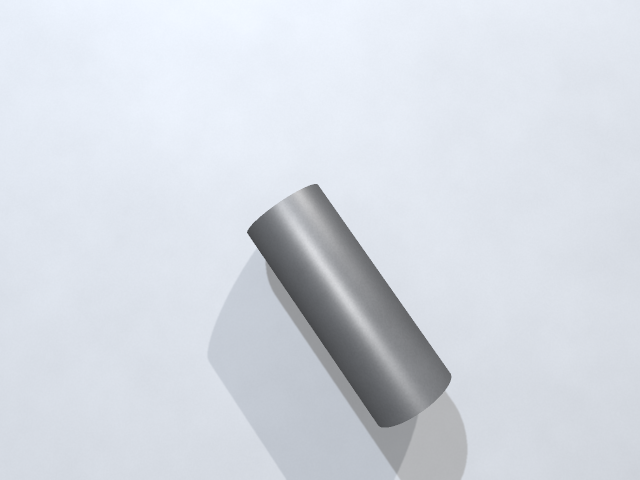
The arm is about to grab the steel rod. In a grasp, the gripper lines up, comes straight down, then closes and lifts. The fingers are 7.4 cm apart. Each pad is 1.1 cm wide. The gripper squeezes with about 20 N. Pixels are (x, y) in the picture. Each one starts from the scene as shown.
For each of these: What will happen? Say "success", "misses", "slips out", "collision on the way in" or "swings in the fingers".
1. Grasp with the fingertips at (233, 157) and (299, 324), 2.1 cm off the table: collision on the way in
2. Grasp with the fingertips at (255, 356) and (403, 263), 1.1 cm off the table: success
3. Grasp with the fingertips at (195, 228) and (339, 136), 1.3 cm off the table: misses
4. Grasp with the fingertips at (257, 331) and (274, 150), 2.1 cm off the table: slips out
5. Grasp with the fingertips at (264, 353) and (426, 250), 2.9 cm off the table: slips out
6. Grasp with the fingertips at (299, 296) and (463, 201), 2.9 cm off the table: slips out
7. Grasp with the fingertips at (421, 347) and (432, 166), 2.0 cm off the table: collision on the way in
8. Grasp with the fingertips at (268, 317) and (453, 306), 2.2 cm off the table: slips out
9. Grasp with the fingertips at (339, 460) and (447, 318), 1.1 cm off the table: swings in the fingers
